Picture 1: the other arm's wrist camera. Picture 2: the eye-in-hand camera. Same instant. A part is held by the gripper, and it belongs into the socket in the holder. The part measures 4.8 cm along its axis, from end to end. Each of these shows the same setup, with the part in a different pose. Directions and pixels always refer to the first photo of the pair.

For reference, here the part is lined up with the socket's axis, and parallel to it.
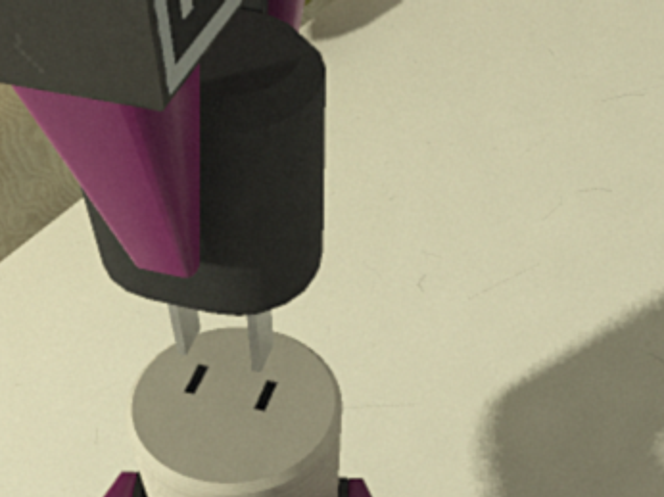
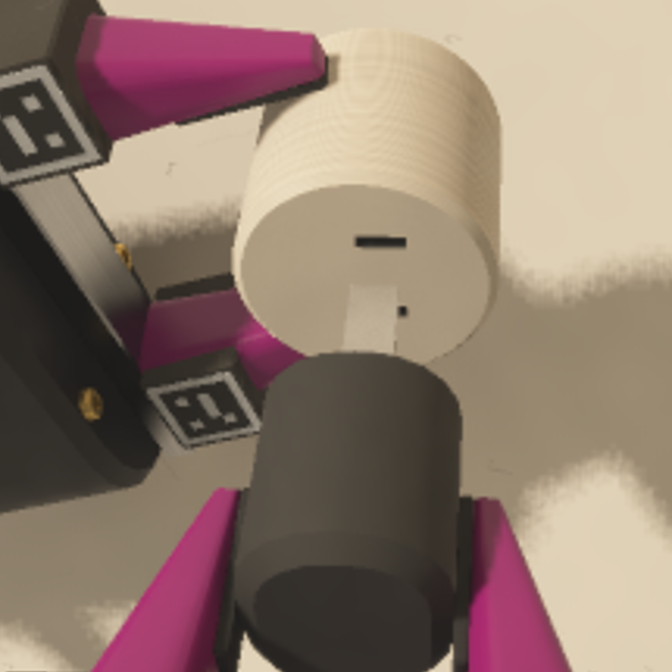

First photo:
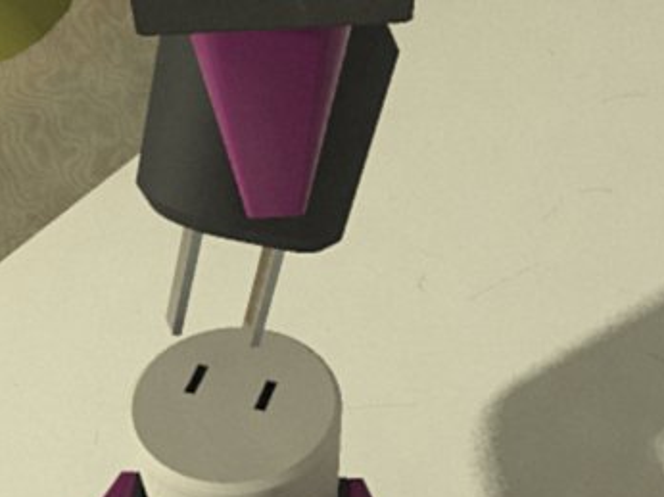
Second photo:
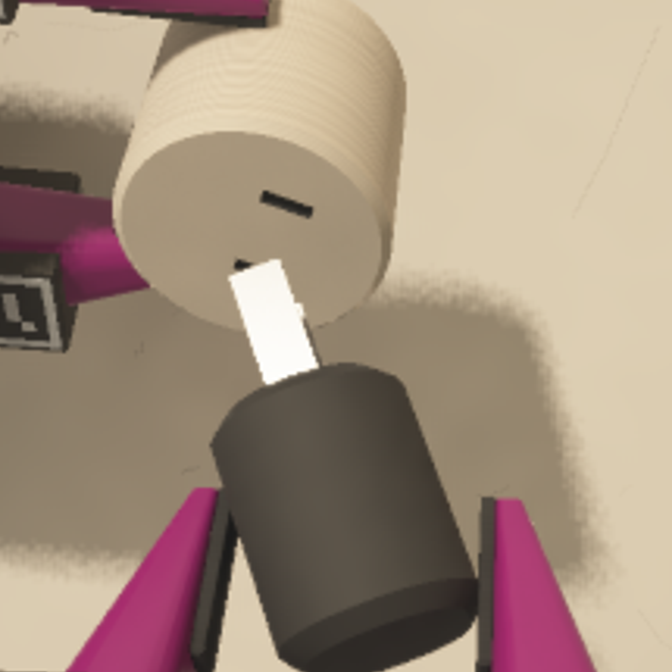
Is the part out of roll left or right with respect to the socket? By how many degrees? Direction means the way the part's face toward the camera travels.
Right, 32 deg

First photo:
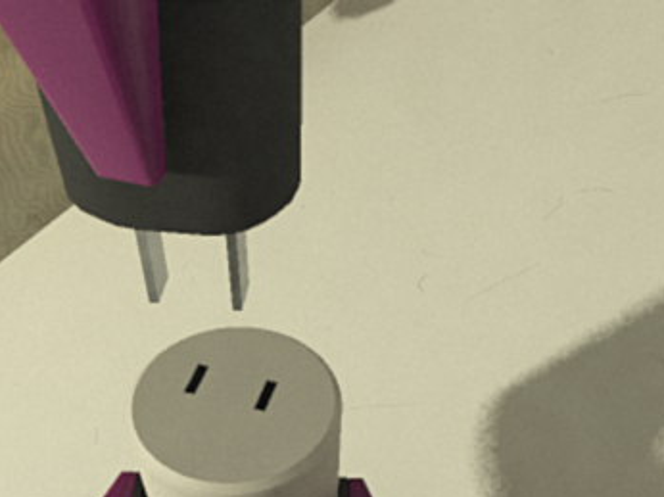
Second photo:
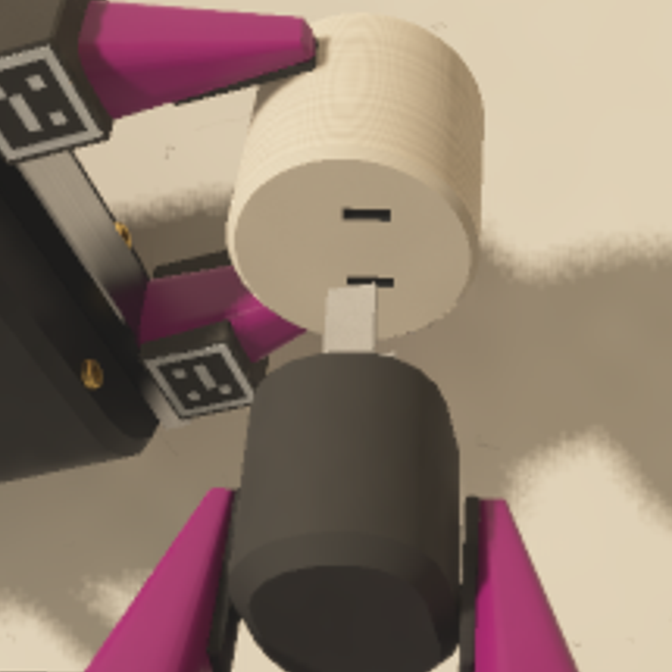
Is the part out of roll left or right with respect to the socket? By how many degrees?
Right, 10 deg

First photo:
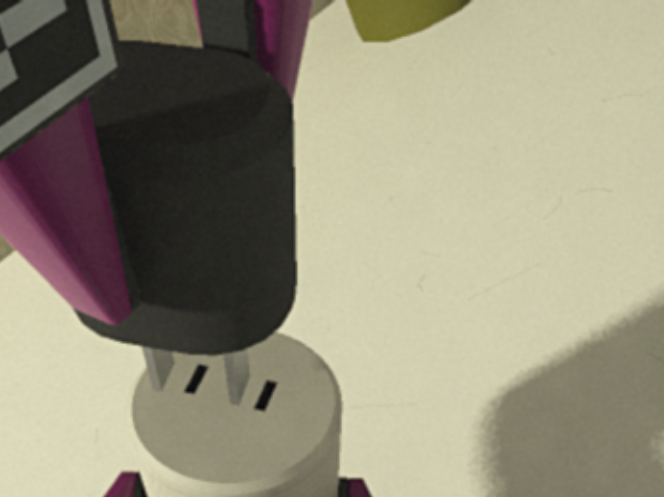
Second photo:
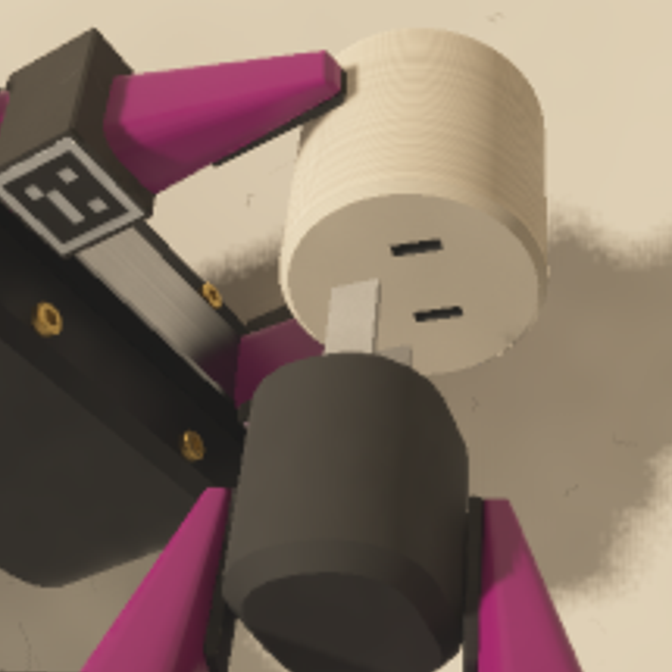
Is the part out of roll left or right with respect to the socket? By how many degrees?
Right, 4 deg

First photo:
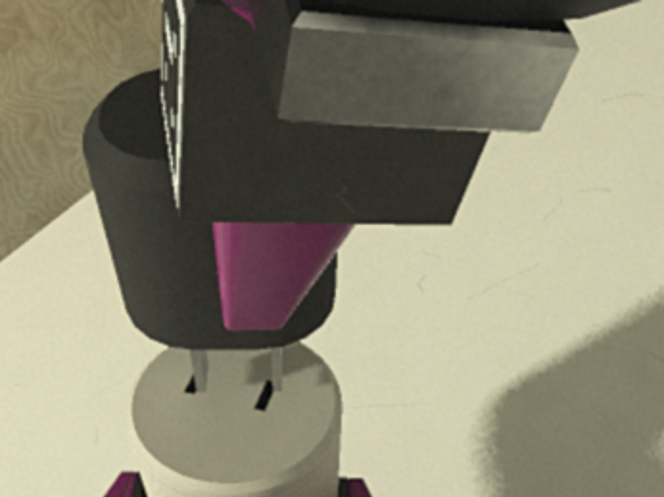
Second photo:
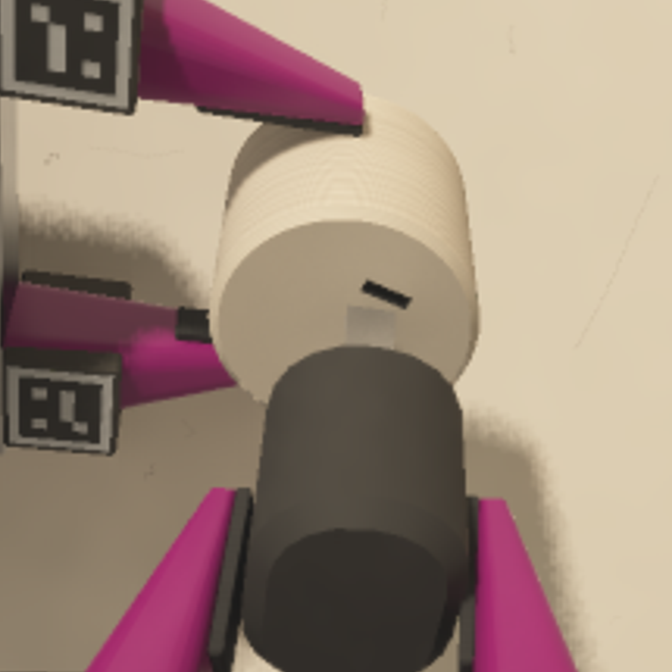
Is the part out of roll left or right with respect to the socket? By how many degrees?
Right, 18 deg
